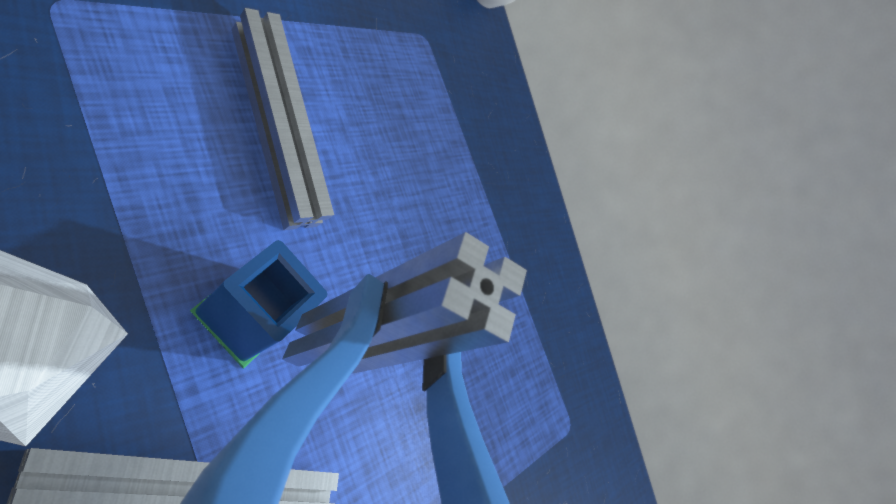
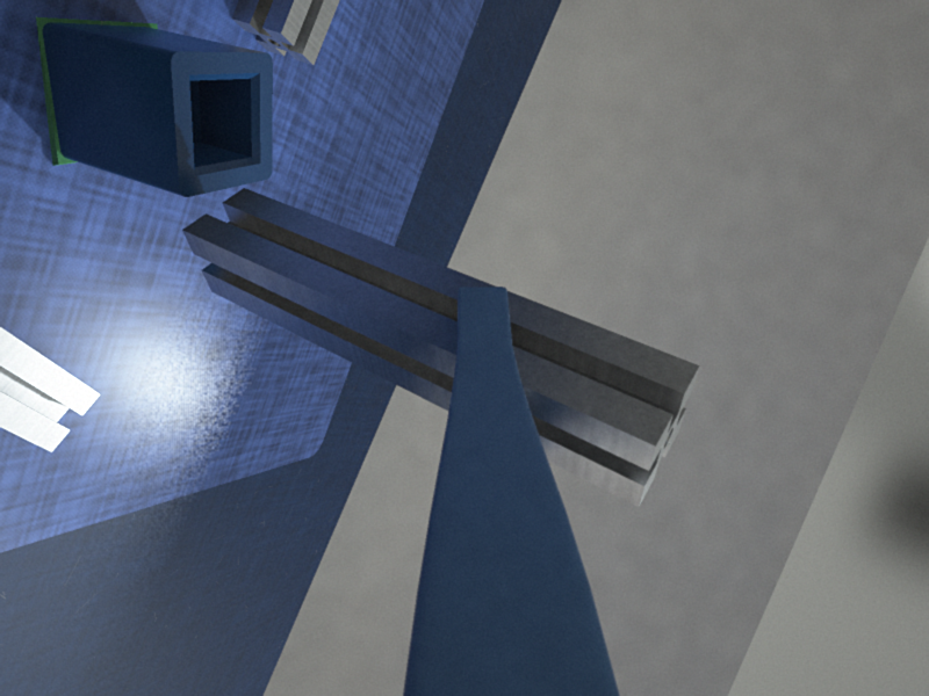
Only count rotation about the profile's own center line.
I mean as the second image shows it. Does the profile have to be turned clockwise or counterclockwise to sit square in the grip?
Clockwise
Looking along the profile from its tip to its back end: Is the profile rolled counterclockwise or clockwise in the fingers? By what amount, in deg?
Clockwise, 6°
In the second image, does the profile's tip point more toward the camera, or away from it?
Away
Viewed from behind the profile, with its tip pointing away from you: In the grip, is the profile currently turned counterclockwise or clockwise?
Counterclockwise
